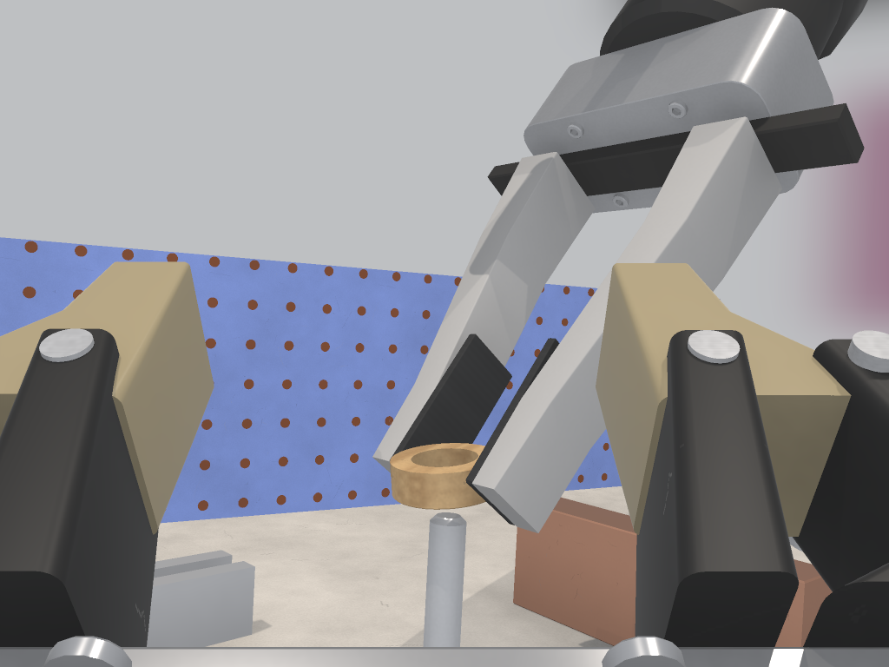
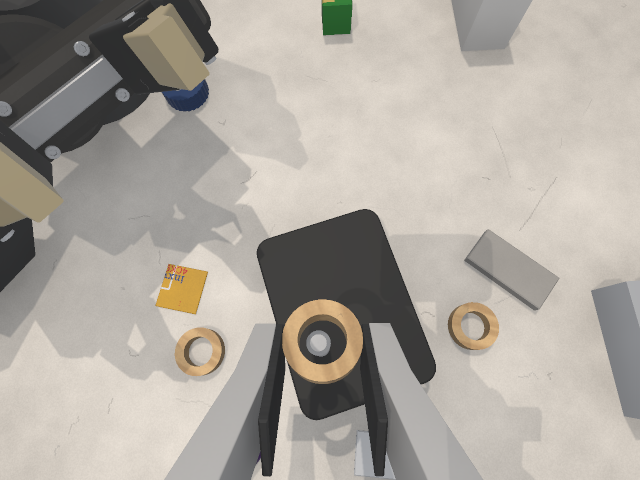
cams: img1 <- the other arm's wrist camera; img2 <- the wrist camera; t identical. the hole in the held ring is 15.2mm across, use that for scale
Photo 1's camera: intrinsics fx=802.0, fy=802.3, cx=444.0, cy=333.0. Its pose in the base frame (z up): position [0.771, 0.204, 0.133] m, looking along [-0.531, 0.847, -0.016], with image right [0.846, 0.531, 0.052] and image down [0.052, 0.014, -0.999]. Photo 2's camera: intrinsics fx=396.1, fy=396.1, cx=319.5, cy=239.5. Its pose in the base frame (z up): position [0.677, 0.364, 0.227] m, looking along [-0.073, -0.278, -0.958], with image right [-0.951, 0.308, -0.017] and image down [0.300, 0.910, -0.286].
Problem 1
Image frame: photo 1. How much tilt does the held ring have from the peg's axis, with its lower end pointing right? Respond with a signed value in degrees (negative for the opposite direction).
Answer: 6
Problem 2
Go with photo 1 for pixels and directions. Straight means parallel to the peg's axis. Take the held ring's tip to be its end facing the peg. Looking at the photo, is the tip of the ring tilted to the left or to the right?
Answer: To the right.
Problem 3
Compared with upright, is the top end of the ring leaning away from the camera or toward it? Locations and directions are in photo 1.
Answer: toward
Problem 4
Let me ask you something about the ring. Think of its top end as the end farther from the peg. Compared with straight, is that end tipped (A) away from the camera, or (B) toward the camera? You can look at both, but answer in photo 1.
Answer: B
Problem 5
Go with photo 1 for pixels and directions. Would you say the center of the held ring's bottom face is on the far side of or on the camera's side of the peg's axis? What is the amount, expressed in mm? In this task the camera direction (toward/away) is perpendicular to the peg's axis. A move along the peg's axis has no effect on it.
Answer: far side, 1 mm
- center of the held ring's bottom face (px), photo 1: (446, 491)
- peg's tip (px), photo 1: (448, 515)
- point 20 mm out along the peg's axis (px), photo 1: (453, 426)
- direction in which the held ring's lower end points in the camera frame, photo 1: [0.05, 0.99, 0.12]
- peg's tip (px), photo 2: (318, 342)
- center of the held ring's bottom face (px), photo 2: (322, 343)
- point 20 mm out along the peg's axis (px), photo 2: (316, 340)
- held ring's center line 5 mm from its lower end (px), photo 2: (322, 340)
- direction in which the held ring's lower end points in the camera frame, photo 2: [0.03, 0.43, 0.90]
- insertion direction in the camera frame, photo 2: [0.02, 0.29, 0.96]
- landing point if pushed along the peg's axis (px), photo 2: (323, 344)
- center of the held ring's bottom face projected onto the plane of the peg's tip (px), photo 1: (445, 513)
